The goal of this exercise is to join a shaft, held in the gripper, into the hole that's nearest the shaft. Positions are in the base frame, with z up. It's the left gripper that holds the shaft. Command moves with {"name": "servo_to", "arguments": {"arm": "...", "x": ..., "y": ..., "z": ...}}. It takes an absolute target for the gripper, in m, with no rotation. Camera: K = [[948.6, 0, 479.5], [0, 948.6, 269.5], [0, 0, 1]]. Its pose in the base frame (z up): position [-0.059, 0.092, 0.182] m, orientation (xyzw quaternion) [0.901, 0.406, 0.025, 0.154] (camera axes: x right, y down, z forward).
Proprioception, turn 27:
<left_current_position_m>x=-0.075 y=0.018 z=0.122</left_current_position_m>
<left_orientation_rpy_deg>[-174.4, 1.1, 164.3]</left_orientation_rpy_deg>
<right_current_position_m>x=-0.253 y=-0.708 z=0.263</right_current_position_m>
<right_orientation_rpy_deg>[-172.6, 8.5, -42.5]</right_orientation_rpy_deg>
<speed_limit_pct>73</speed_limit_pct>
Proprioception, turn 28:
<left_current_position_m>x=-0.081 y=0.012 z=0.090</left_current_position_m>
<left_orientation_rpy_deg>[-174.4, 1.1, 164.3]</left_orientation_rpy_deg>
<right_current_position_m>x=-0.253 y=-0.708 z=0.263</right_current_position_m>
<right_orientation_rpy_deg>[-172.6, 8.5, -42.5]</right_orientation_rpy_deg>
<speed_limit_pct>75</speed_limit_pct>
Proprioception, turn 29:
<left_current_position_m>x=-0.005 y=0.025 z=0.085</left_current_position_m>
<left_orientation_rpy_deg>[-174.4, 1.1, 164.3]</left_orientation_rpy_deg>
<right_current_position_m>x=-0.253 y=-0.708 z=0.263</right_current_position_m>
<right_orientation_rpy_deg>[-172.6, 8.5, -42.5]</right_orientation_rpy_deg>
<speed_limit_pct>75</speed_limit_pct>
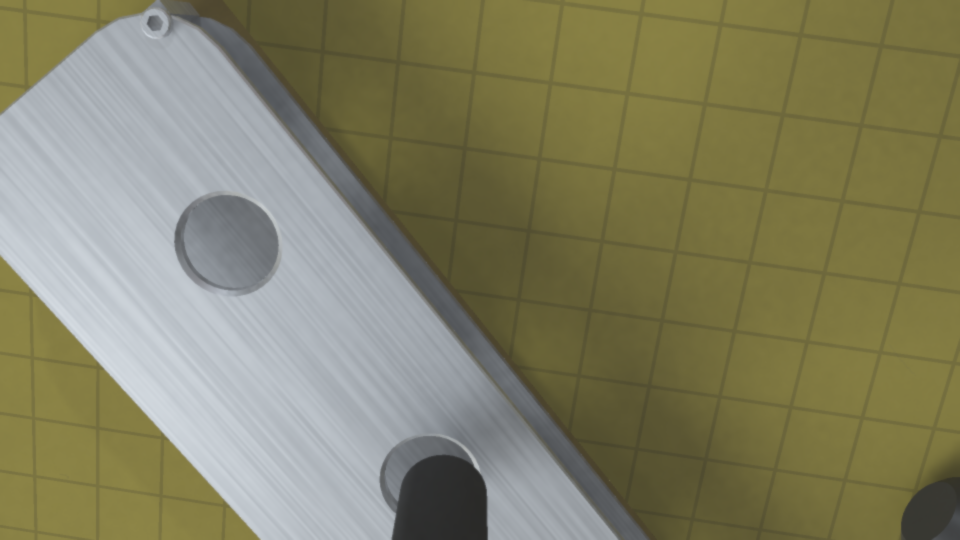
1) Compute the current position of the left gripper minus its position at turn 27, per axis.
x=0.070 y=0.007 z=-0.037
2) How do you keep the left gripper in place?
{"name": "servo_to", "arguments": {"arm": "left", "x": -0.005, "y": 0.025, "z": 0.085}}
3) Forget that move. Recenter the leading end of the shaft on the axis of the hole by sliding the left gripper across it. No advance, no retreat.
{"name": "servo_to", "arguments": {"arm": "left", "x": -0.006, "y": 0.022, "z": 0.085}}
